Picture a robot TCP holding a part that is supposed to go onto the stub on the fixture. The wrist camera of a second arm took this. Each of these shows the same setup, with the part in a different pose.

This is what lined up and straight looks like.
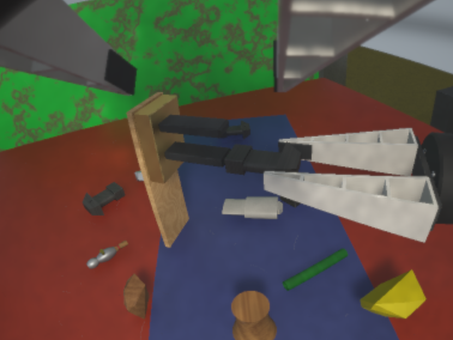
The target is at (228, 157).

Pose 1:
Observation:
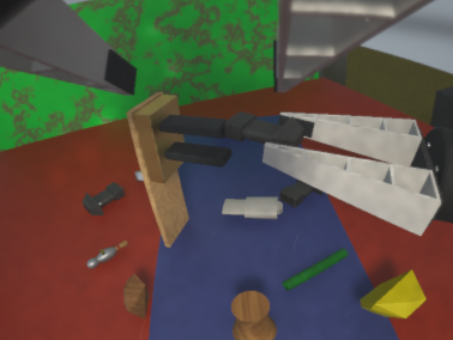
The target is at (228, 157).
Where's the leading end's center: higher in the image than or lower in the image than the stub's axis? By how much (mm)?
29.1 mm higher

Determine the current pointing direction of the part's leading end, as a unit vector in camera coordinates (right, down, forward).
[-0.92, -0.23, 0.30]

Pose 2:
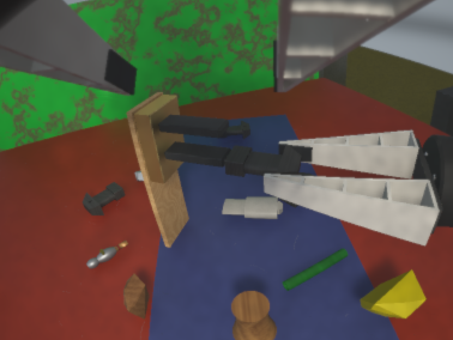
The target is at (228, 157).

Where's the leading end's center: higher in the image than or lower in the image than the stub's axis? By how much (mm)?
1.3 mm lower

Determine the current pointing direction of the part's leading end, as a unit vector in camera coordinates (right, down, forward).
[-0.98, -0.11, 0.17]

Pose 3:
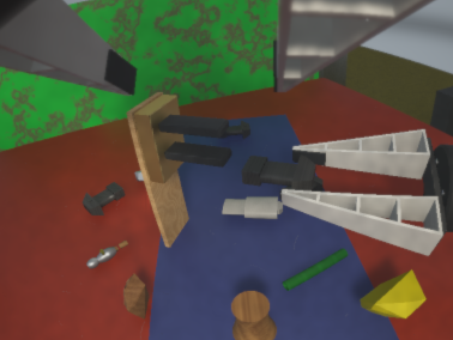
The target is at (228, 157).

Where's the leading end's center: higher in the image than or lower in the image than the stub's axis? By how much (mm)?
8.0 mm lower

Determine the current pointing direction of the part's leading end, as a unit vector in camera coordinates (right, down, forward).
[-0.97, -0.09, 0.21]

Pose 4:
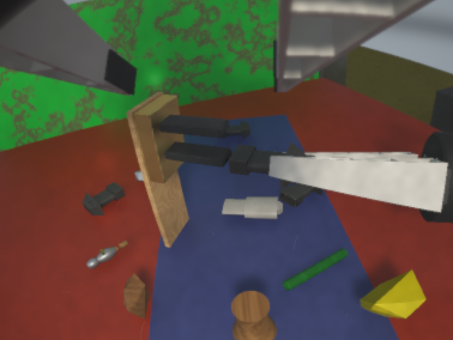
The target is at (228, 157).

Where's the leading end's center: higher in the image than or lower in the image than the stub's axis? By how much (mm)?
0.1 mm higher

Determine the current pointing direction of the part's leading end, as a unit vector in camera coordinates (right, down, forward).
[-0.98, -0.08, 0.20]
